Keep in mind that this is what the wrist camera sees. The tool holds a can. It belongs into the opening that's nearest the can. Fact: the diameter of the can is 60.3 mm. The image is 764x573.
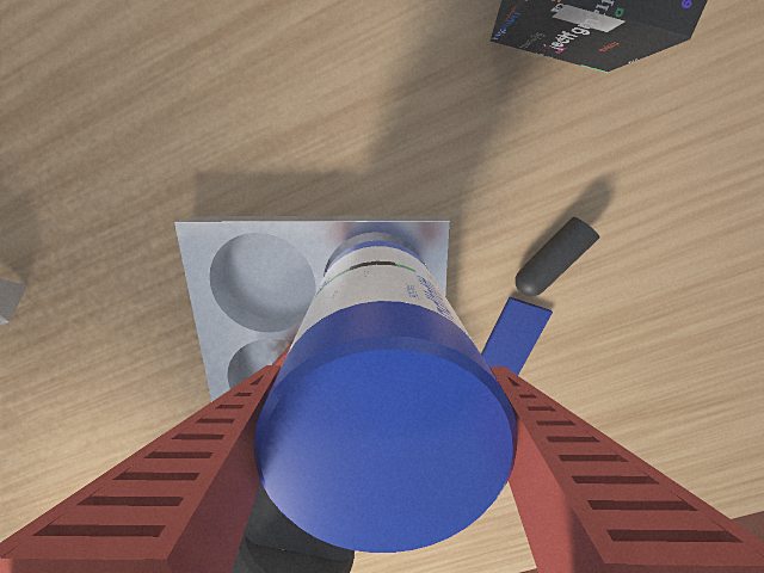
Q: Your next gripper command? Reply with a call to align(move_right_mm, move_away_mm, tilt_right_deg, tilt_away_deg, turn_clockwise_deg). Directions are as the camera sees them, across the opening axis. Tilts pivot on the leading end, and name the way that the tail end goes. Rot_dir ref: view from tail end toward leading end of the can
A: align(-1.3, 0.5, -2, 2, 0)
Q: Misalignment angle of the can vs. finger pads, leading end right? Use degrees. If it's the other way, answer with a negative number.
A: -2.4
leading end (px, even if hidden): [377, 295]
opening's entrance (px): [376, 284]
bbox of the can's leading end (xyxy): [324, 244, 429, 343]
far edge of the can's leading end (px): [374, 343]
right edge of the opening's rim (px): [428, 288]
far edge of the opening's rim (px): [373, 332]
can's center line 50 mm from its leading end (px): [380, 336]
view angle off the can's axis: 19.1 degrees
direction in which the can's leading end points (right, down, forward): [-0.03, -0.30, 0.95]
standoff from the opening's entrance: 18 mm
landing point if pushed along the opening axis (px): [378, 284]
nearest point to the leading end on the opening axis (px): [375, 296]
